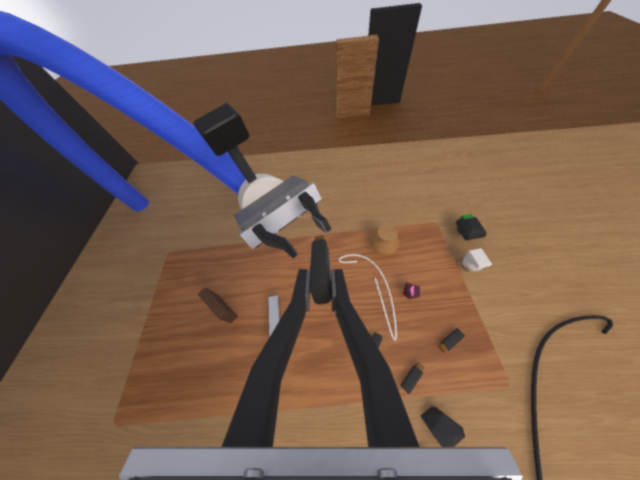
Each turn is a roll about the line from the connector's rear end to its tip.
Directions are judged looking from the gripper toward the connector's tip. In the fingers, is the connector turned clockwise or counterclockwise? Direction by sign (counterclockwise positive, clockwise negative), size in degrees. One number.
12
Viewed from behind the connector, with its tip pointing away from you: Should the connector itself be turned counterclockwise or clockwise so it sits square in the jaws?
Clockwise
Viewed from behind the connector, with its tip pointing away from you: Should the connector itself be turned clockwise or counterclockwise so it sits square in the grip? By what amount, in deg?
12° clockwise
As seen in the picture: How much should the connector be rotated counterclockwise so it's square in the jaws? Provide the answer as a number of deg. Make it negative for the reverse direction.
-12
